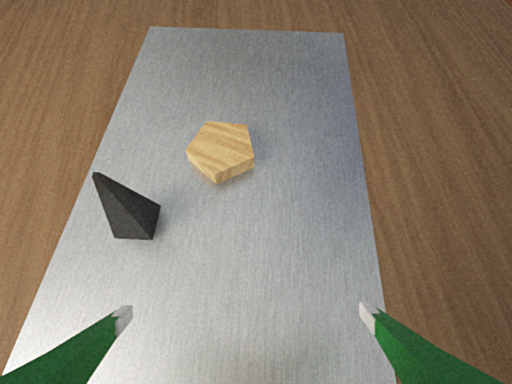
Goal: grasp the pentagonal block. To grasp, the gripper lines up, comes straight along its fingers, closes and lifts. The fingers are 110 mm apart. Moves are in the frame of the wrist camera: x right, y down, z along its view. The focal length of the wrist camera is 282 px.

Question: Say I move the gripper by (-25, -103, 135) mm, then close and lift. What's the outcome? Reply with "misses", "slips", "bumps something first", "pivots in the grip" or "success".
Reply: success
